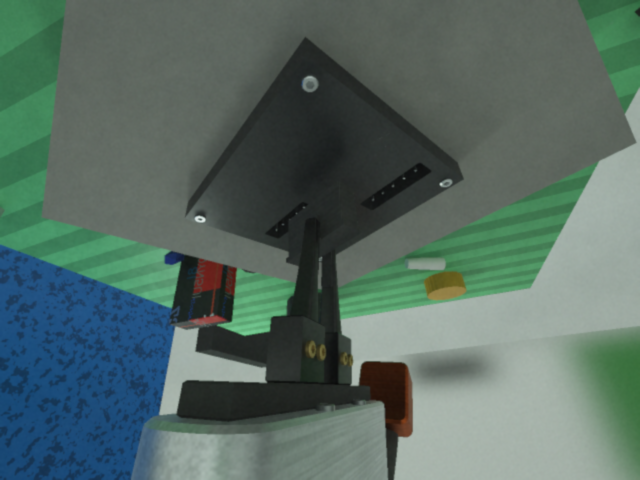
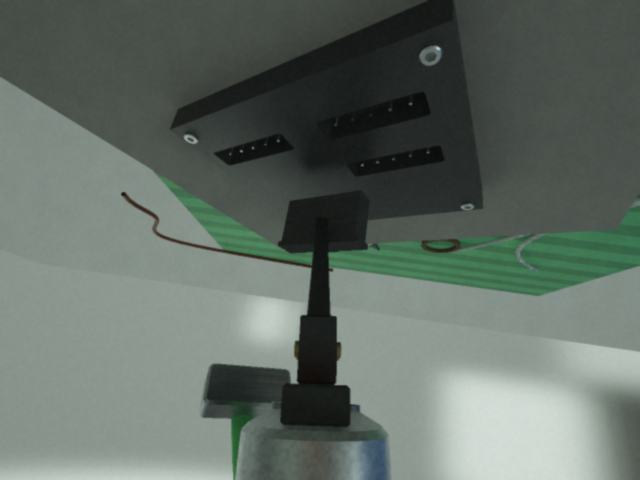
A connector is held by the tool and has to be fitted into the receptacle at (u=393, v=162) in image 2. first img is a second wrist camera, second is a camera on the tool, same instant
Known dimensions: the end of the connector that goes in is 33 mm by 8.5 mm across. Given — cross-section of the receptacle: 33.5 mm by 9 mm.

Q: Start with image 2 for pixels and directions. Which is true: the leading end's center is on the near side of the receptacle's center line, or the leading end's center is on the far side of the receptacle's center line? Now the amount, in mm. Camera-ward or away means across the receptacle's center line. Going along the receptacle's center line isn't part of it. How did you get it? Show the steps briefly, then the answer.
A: Image 2: leading end at (327, 200), receptacle at (393, 162)
Image 1: leading end at (318, 205), receptacle at (289, 221)
Let g be the gap along the axis, d the offset away from image 2's camera, and s the offset to the right in image 2
s ≈ -22.8 mm
In image 2 it looks 15.3 mm out along the axis: 0.81 g + 0.58 d + 0.07 s = 15.3
In image 1 it looks -6.7 mm out along the axis: 0.83 g - 0.49 d + 0.27 s = -6.7
Solving: g = 9.1 mm, d = 16.5 mm
So: Far side, 16.5 mm
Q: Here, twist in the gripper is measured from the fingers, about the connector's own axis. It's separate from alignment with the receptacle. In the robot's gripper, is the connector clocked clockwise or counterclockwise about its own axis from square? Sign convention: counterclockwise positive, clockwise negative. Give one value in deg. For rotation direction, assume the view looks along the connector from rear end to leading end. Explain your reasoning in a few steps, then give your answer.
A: Across its leading end, its midline runs from (294, 205) to (366, 195)
Square in the fingers, that would run from (287, 195) to (368, 205)
So it's rolled about 29° counterclockwise
So: +29
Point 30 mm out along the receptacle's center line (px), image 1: (289, 277)
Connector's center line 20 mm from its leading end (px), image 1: (321, 247)
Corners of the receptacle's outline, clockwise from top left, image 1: (264, 233), (302, 201), (317, 208), (278, 238)
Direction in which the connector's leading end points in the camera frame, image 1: [-0.05, -0.86, 0.51]
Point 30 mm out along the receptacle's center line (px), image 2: (387, 240)
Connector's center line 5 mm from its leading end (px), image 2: (326, 211)
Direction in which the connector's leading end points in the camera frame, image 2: [0.15, -0.92, 0.36]
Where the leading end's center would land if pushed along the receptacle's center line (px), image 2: (330, 181)
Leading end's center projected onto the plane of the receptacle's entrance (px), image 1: (317, 188)
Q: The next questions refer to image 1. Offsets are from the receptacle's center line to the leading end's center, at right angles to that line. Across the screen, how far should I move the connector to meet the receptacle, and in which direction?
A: 13.4 mm to the left
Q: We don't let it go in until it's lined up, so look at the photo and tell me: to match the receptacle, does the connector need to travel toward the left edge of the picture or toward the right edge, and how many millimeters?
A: Toward the left edge, 13.4 mm
